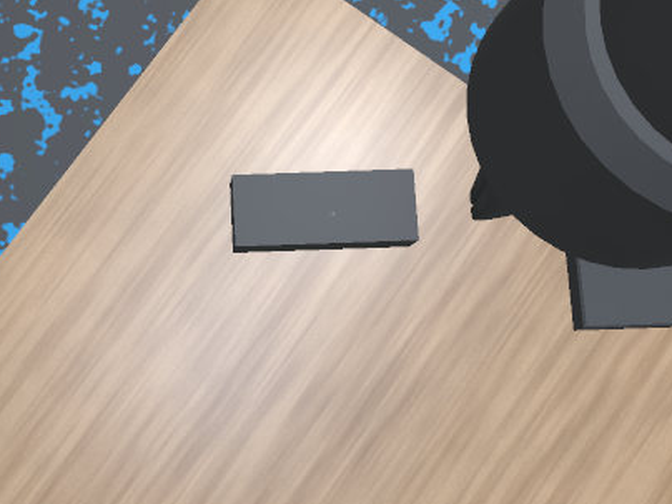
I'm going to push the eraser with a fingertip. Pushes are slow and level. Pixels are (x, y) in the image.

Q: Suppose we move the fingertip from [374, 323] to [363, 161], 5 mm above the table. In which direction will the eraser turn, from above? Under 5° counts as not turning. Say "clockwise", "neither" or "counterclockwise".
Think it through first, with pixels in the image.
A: In the image, it goes mostly up.
The center of mass is at [321, 211].
The push's line passes right of the center of mass.
Pushing up, right of the center of mass, turns it counterclockwise.
Answer: counterclockwise
